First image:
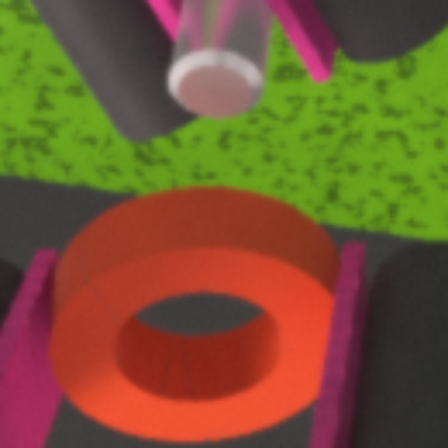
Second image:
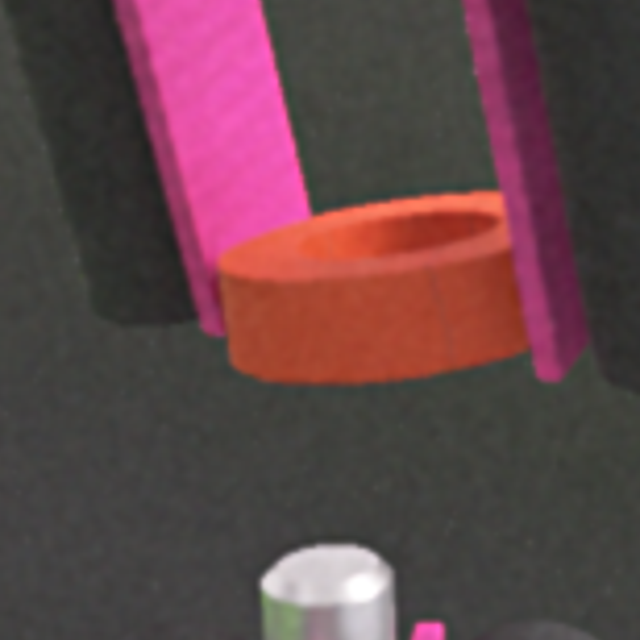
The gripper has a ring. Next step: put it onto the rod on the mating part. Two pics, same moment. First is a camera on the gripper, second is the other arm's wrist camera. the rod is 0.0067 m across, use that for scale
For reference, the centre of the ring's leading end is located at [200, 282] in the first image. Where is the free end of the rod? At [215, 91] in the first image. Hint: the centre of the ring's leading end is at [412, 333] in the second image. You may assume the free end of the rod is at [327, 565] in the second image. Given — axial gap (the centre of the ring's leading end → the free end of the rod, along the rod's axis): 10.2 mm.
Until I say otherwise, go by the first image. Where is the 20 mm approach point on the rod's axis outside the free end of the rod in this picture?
[175, 324]
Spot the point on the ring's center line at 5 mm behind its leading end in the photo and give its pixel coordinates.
[199, 341]
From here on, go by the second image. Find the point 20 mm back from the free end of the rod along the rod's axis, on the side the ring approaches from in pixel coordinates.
[316, 187]
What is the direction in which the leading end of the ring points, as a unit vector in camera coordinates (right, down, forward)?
[0.11, 0.99, 0.10]
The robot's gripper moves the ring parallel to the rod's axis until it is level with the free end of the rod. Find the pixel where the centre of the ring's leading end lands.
[416, 515]
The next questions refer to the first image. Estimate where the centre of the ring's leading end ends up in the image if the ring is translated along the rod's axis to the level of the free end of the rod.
[218, 169]
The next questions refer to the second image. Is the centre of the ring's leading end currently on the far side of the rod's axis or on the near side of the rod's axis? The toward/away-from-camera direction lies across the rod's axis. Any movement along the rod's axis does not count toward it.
far side
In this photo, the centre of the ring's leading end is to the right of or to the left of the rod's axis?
right
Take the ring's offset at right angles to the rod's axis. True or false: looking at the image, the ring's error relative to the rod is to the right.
True
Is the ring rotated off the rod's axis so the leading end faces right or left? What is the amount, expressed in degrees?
5.8° right
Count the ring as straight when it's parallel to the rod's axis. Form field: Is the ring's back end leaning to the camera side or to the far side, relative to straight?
The back end leans 3.4° to the far side.
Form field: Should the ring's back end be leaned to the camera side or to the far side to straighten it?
The back end should be leaned 3.4° to the camera side.
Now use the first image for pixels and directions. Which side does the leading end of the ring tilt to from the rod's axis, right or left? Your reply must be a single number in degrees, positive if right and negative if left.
-6.5
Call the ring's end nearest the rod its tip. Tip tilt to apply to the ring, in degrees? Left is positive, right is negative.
-6.5°
